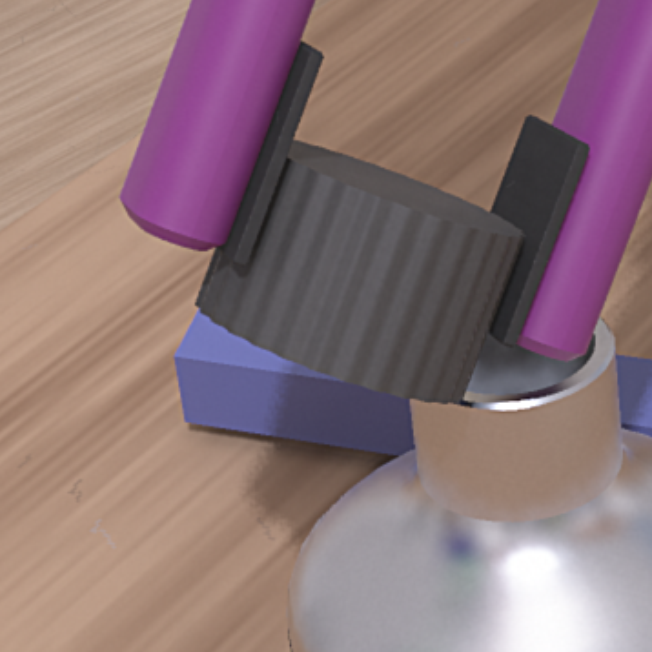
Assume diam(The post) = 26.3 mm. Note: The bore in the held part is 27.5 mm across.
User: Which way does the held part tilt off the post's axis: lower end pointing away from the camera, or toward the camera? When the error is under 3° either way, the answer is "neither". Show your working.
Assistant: If it were straight, the held part would be seen about 58° from end-on
It's seen about 80° from end-on
Its top leans 80 - 58 = 22° away from the camera, so its lower end points toward the camera
=> toward
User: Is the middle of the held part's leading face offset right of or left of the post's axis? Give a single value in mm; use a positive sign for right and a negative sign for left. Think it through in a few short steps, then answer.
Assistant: Lower end at [329, 349], post at [509, 346]
Gap along the axis ≈ 11.5 mm
Pushed straight on, it lands at [340, 429]
Its miss has a component of 177.3 px left
Scale that way ≈ 8.21 px/mm
Offset = 177.3 / 8.21 = 21.6 mm
=> -21.6
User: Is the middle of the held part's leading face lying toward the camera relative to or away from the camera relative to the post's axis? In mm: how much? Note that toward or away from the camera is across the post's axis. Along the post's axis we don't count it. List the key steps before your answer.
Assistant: Lower end at [329, 349], post at [509, 346]
Gap along the axis ≈ 11.5 mm
Pushed straight on, it lands at [340, 429]
Its miss has a component of 62.8 px toward the camera
Scale that way ≈ 4.51 px/mm
Offset = 62.8 / 4.51 = 13.9 mm
=> toward, 13.9 mm
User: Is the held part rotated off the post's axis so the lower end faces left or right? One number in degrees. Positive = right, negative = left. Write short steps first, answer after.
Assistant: Lower end at [329, 349]
20 mm back along its center line: [389, 190]
If it were straight, that would be at [310, 202]
The difference has a component of 78.6 px right
At about 8.72 px/mm, that's 78.6 / 8.72 = 9.0 mm
Its top leans asin(9.0 / 20) = 27° that way, so its lower end points left
=> -27
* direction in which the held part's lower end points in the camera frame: [-0.36, 0.93, 0.07]
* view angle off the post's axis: 57°
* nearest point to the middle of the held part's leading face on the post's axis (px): [502, 268]
